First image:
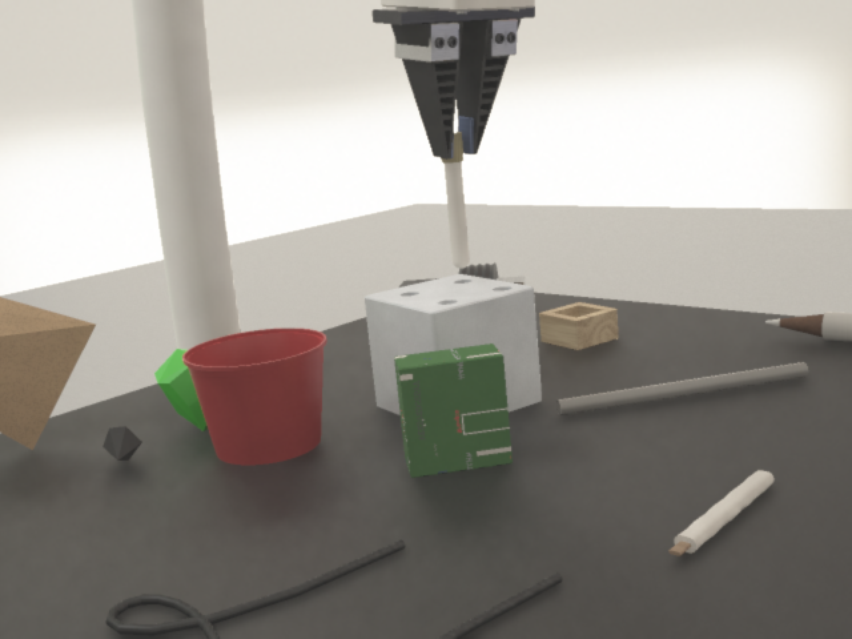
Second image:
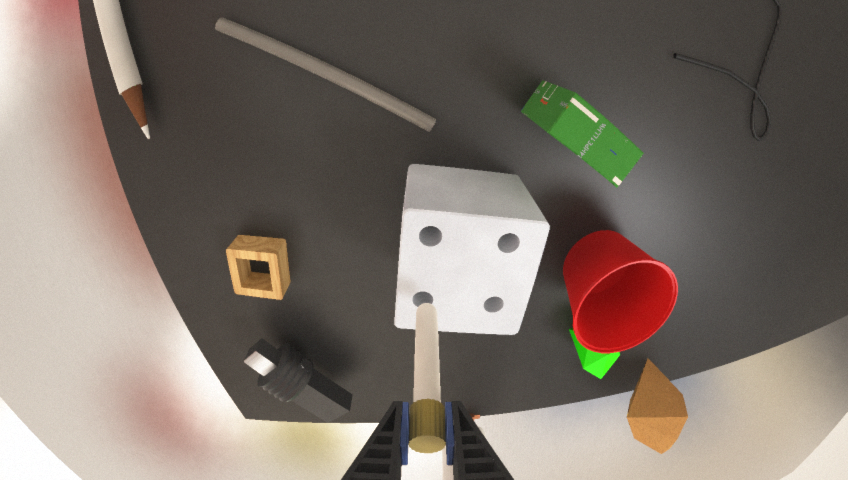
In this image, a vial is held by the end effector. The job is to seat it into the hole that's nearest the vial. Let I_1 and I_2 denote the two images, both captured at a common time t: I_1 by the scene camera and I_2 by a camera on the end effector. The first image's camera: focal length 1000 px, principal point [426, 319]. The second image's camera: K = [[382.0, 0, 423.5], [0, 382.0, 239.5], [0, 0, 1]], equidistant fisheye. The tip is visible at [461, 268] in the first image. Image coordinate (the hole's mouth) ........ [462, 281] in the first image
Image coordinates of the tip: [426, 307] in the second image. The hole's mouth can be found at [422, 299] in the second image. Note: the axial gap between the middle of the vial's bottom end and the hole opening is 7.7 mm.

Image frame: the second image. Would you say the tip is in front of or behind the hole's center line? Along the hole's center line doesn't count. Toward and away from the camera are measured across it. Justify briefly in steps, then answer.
The second image: tip at [426, 307], hole at [422, 299]
The first image: tip at [461, 268], hole at [462, 281]
Let g be the gap along the axis, d the offset away from the second image's camera, and s the offset to the right in the second image
s ≈ 1.7 mm
In the second image it looks 3.2 mm out along the axis: 0.62 g + 0.79 d - 0.01 s = 3.2
In the first image it looks 7.0 mm out along the axis: 0.98 g + 0.15 d - 0.13 s = 7.0
Solving: g = 7.7 mm, d = -1.9 mm
So: In front

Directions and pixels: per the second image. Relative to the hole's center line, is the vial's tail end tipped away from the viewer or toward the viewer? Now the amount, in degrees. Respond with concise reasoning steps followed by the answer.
If it were straight, the vial would be seen about 39° from end-on
It's seen about 39° from end-on
Its tail end leans 39 - 39 = 0°
So: 0°

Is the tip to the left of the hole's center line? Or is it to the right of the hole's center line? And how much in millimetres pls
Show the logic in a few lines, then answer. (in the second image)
Tip at [426, 307], hole at [422, 299]
Gap along the axis ≈ 7.7 mm
Pushed straight in, it lands at [426, 296]
Its miss has a component of 3.8 px to the right
Scale that way ≈ 2.18 px/mm
Offset = 3.8 / 2.18 = 1.7 mm
So: Right, 1.7 mm
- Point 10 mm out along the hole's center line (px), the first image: [461, 262]
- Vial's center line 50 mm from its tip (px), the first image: [453, 172]
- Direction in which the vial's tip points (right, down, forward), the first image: [0.09, 0.97, 0.24]
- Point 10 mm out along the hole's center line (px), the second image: [422, 313]
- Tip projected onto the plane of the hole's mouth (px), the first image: [462, 282]
